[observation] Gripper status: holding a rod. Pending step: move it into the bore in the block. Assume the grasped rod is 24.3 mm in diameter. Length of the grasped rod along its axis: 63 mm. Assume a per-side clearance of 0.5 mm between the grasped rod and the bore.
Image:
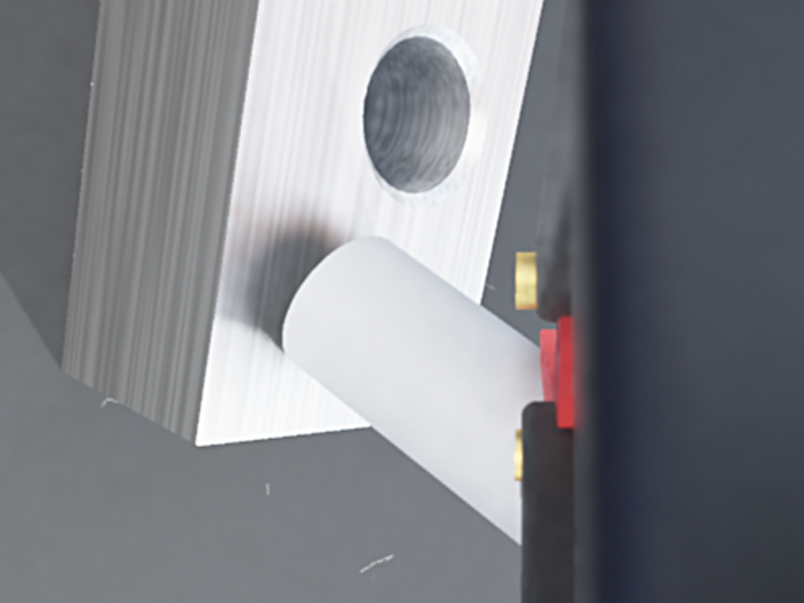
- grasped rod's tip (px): (344, 303)
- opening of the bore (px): (429, 119)
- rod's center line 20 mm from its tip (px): (439, 375)
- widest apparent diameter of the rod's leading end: 156 px
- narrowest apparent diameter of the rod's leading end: 83 px
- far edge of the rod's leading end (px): (389, 303)
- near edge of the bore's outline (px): (374, 95)
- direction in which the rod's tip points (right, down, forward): [-0.78, -0.57, 0.25]
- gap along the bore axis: 4.4 mm
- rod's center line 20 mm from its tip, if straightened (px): (439, 338)
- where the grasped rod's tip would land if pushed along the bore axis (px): (325, 296)
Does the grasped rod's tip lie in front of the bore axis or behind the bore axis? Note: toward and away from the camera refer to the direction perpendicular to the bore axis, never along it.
in front
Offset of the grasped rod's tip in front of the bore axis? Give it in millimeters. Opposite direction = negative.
13.1
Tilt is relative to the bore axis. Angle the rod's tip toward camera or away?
away
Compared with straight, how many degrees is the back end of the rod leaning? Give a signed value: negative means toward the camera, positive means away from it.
+11.3°
